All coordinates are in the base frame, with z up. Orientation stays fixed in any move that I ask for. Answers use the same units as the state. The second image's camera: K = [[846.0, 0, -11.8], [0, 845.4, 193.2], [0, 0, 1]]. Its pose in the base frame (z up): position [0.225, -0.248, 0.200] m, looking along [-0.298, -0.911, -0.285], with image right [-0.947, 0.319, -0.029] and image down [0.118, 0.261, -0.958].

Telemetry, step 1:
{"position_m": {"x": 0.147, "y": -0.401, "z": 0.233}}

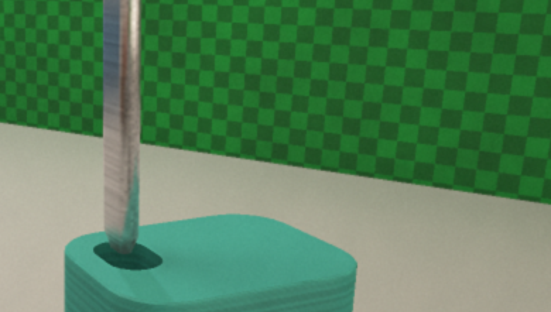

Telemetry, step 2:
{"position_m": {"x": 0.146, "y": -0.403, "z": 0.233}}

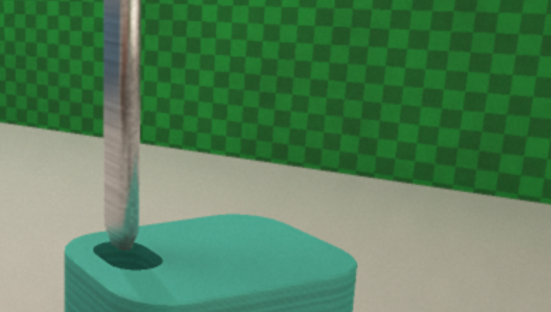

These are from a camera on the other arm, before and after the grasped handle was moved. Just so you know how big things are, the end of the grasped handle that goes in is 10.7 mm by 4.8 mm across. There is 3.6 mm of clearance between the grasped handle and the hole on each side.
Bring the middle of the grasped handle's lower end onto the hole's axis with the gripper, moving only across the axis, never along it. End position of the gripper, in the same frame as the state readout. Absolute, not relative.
{"x": 0.146, "y": -0.400, "z": 0.233}
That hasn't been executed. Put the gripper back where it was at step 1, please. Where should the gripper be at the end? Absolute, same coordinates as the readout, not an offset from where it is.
{"x": 0.147, "y": -0.401, "z": 0.233}
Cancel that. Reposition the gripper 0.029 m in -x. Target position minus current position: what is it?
{"x": -0.029, "y": 0.000, "z": 0.000}
